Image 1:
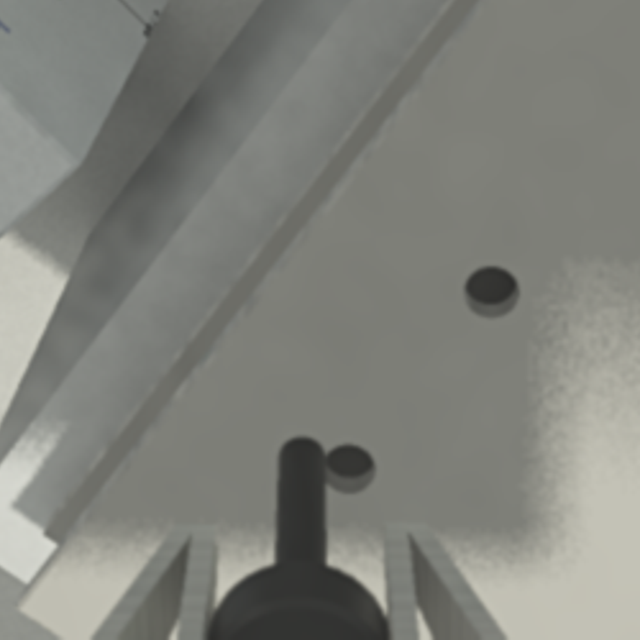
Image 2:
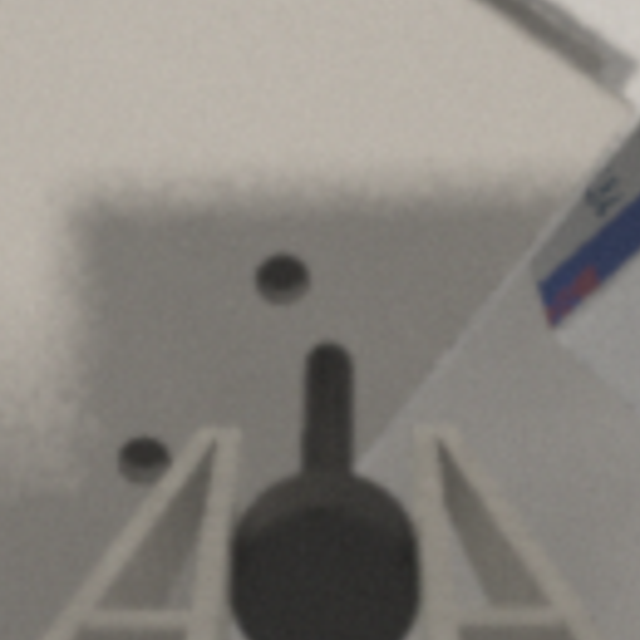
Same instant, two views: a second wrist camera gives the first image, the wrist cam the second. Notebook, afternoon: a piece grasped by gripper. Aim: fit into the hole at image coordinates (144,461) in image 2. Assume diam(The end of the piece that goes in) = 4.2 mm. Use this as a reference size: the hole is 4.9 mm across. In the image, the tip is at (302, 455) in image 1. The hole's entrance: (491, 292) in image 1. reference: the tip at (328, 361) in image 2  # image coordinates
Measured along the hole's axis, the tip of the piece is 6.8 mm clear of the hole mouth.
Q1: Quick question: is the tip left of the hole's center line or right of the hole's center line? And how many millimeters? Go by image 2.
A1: 16.1 mm right
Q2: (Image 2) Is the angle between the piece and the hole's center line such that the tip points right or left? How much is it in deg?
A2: 3° right
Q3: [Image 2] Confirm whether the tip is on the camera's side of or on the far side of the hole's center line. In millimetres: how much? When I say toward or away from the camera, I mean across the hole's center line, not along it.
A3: 12.9 mm to the camera's side
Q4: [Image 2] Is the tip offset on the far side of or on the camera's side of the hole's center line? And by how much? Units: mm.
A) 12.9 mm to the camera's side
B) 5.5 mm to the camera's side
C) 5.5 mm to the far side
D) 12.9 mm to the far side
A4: A
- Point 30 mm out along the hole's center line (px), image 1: (505, 442)
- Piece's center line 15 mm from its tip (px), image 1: (300, 539)
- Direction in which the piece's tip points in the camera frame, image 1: [0.00, -0.24, 0.97]
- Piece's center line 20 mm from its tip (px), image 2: (327, 479)
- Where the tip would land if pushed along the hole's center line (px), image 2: (325, 326)
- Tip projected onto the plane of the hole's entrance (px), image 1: (306, 421)
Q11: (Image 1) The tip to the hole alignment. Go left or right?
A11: Right
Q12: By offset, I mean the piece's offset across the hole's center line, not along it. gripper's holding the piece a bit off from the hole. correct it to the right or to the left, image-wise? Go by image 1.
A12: to the right
